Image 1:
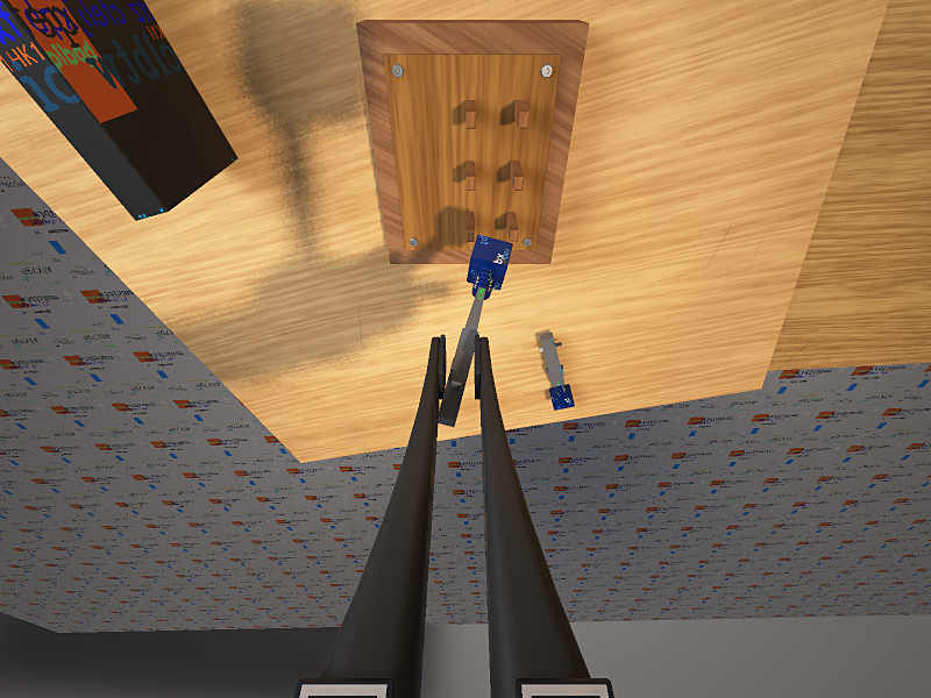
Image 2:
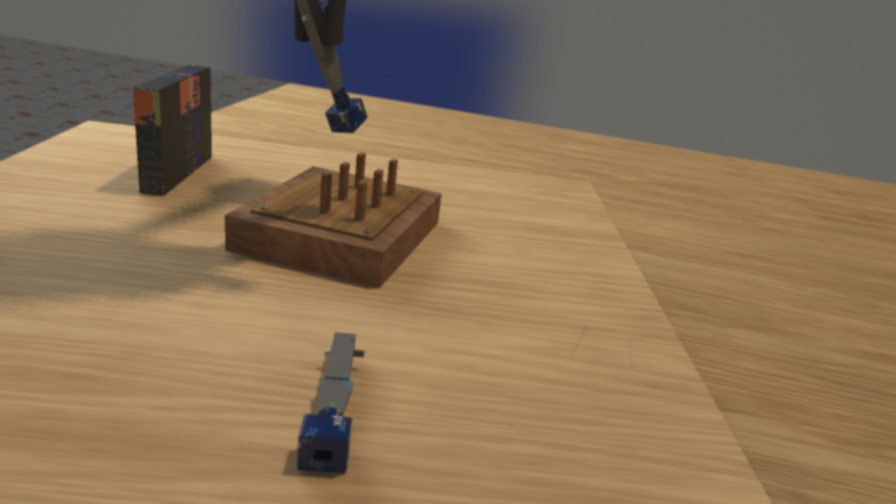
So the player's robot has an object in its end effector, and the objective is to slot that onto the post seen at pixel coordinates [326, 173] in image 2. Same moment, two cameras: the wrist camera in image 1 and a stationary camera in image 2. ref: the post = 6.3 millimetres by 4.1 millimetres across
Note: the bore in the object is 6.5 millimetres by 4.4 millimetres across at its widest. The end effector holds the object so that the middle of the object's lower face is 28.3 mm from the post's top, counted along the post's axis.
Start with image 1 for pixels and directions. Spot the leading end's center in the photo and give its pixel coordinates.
(492, 252)
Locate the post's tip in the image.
(470, 237)
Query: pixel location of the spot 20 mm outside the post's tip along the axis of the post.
(470, 257)
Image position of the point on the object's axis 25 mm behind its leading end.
(479, 299)
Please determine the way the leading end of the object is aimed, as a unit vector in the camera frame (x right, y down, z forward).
[0.23, -0.86, 0.45]
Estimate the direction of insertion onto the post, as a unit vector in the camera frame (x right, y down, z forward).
[0.00, -0.67, 0.74]
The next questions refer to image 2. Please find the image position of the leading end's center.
(349, 125)
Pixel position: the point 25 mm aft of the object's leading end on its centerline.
(336, 84)
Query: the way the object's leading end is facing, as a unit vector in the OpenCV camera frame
[0.21, 0.76, 0.62]
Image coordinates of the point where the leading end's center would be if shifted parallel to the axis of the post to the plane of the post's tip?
(346, 173)
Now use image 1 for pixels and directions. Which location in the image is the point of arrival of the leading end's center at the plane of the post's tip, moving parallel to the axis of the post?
(489, 223)
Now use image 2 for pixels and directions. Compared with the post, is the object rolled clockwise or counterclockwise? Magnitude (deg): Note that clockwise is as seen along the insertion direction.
8 degrees clockwise
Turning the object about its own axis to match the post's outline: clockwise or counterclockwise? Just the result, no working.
counterclockwise
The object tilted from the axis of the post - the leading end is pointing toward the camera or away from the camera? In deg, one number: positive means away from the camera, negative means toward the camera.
+14
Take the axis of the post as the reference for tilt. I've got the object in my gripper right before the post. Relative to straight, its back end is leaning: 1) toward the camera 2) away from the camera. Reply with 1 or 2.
1
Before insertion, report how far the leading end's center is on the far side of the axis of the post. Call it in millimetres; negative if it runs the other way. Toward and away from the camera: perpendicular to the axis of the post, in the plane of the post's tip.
+3.0
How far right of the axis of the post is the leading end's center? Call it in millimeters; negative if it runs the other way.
+11.2
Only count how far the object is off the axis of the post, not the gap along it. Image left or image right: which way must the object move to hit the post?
Image left
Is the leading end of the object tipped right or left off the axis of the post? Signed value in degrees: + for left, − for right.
-20
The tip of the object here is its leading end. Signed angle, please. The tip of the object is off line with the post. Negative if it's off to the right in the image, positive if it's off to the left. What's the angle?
-20°
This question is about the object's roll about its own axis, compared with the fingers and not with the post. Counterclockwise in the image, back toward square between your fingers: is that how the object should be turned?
Yes
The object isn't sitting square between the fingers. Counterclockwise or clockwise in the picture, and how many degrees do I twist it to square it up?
Counterclockwise, 6°
